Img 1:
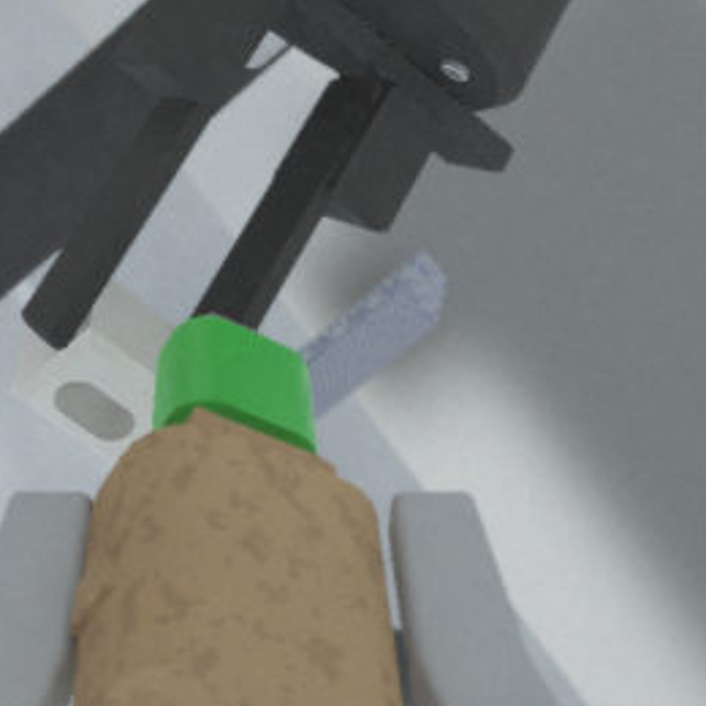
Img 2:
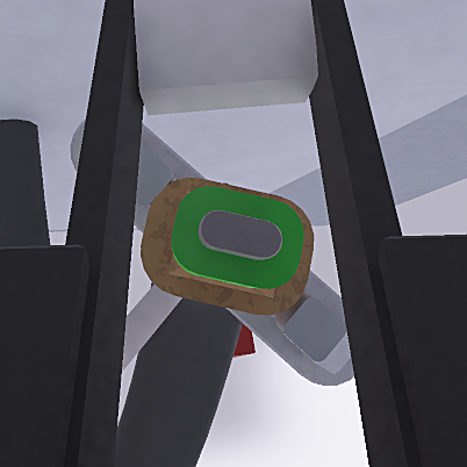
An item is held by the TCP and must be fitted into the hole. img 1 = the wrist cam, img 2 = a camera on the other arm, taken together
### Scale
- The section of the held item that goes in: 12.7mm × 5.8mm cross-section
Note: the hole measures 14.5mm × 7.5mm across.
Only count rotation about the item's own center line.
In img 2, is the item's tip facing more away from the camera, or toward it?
toward
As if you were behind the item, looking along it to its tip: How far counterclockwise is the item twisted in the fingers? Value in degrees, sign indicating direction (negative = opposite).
-29
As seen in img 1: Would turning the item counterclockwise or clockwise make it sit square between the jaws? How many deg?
counterclockwise, 29 degrees
